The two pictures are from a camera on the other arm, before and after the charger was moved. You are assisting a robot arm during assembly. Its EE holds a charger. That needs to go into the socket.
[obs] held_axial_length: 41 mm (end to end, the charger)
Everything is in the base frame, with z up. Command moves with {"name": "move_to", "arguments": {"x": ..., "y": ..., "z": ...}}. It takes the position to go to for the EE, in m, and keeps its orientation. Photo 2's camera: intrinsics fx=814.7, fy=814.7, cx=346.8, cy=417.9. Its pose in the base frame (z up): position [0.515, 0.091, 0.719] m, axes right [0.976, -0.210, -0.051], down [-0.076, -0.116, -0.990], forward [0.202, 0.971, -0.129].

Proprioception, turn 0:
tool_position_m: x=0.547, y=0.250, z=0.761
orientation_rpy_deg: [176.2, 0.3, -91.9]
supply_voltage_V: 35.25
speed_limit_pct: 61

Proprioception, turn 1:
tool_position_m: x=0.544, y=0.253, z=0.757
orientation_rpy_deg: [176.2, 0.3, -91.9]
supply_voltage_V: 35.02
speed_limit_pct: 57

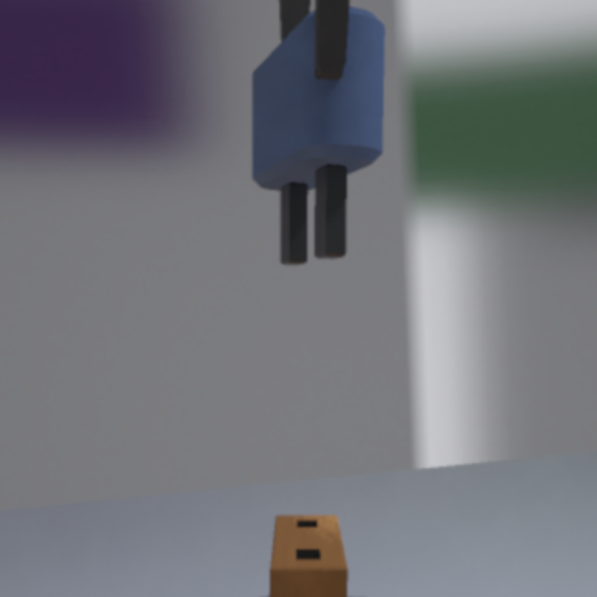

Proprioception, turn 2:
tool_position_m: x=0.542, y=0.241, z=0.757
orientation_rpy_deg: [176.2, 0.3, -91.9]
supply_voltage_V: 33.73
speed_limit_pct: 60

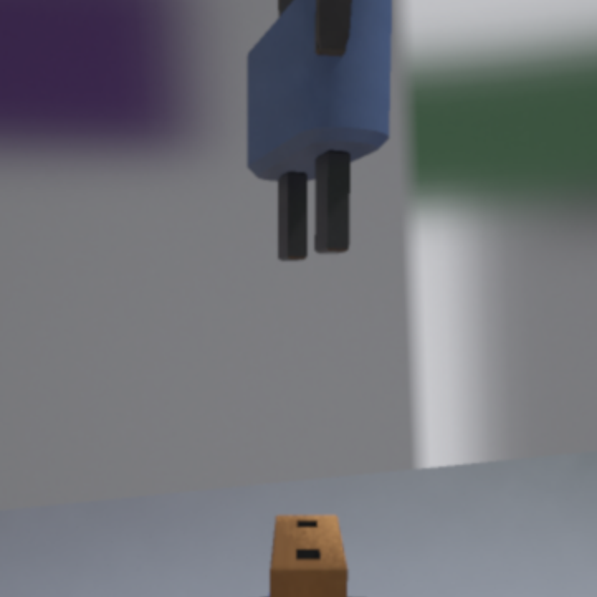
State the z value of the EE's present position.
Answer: 0.757

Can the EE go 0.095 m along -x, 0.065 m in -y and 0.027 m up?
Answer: {"name": "move_to", "arguments": {"x": 0.447, "y": 0.176, "z": 0.784}}
